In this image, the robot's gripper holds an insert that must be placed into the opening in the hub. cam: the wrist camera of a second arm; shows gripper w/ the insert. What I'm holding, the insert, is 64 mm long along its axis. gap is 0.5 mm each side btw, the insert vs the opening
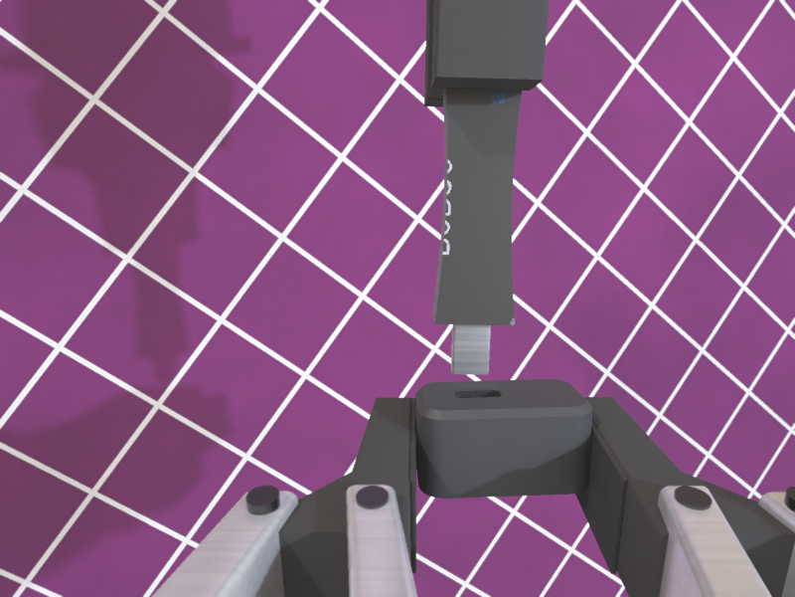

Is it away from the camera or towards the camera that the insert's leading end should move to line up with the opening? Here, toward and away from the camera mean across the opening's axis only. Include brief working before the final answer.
Leading end at (469, 372), opening at (478, 392)
Gap along the axis ≈ 0.3 mm
Pushed straight in, it lands at (469, 373)
Its miss has a component of 18.6 px away from the camera
Scale that way ≈ 1.82 px/mm
Offset = 18.6 / 1.82 = 10.2 mm
Answer: Towards

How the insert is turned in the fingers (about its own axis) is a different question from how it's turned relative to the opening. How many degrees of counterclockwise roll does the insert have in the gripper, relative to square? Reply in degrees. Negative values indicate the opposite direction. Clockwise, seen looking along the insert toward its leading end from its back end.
-2

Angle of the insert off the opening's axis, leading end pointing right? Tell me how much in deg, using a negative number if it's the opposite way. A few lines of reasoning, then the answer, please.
Leading end at (469, 372)
50 mm back along its center line: (480, 116)
If it were straight, that would be at (472, 115)
The difference has a component of 7.9 px right
At about 5.4 px/mm, that's 7.9 / 5.4 = 1.5 mm
Its back end leans asin(1.5 / 50) = 2° that way, so its leading end points left
Answer: -2

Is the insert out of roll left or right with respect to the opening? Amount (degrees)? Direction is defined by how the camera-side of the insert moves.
Left, 2 deg

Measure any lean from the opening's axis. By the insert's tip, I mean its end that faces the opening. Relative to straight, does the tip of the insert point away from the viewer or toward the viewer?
toward

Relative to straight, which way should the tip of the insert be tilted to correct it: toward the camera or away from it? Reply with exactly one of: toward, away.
away
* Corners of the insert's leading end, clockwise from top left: (450, 370), (486, 370), (488, 374), (452, 374)
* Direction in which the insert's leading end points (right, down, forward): [-0.02, 0.99, 0.17]
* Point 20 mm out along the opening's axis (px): (479, 286)
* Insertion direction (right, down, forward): [0.02, 0.98, 0.21]
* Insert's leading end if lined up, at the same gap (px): (478, 391)
